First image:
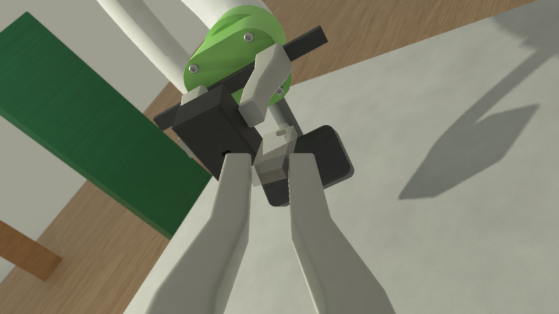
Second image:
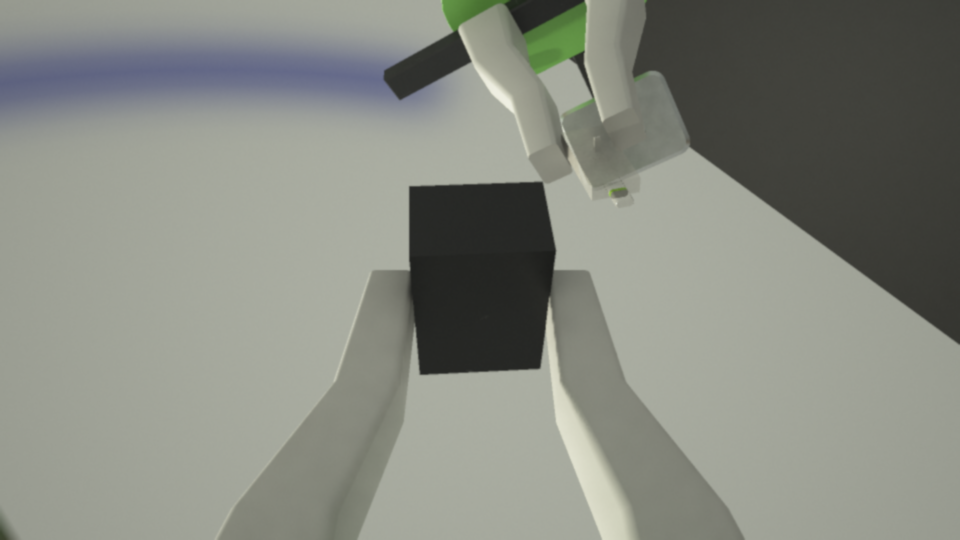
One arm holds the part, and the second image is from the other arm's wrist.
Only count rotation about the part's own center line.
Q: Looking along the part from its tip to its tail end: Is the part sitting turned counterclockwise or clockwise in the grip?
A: clockwise
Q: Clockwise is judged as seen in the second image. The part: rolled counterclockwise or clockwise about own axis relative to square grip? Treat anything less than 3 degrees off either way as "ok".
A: clockwise
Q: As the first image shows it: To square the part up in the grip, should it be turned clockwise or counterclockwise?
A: clockwise
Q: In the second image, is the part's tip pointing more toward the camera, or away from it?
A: toward
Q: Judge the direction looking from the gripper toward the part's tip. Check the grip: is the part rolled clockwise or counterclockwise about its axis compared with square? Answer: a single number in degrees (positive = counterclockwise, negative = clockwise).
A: 25
